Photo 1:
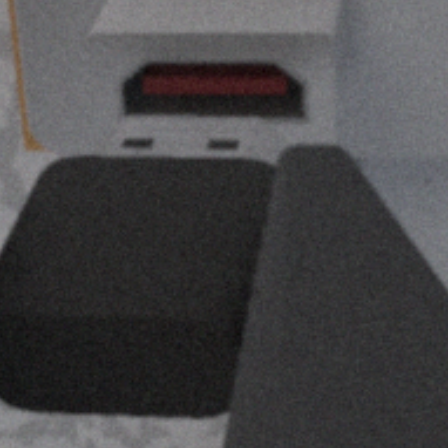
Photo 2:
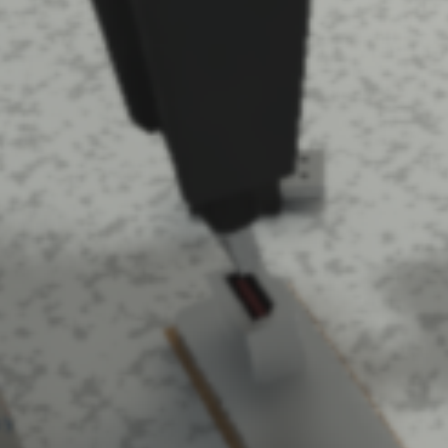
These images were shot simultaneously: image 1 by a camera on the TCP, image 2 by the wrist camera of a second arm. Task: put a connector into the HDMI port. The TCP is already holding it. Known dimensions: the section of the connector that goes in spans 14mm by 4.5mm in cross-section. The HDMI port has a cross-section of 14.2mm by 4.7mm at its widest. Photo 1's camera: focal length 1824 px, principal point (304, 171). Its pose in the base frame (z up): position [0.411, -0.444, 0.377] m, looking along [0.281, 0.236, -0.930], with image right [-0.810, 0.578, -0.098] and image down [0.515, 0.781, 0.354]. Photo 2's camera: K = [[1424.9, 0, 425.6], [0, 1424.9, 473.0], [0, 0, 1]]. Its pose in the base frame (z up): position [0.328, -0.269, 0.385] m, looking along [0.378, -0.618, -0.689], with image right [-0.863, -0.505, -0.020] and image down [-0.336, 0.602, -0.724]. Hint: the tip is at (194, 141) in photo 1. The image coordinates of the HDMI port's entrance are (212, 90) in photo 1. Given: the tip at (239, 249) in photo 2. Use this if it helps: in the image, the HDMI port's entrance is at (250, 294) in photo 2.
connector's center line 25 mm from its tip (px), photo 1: (118, 343)
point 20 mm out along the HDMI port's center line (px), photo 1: (171, 209)
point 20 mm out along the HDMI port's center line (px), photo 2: (225, 194)
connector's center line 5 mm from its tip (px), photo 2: (230, 224)
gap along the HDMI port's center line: 9.3 mm
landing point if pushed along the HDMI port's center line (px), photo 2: (250, 294)
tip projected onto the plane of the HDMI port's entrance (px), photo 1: (212, 90)
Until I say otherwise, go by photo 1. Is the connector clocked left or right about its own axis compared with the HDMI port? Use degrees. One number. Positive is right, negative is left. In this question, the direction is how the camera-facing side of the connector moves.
-1
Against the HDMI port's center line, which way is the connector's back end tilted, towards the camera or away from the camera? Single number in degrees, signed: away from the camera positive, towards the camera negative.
5
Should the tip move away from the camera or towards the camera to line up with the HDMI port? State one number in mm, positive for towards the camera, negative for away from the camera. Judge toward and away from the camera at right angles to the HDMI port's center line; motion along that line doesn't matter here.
0.0
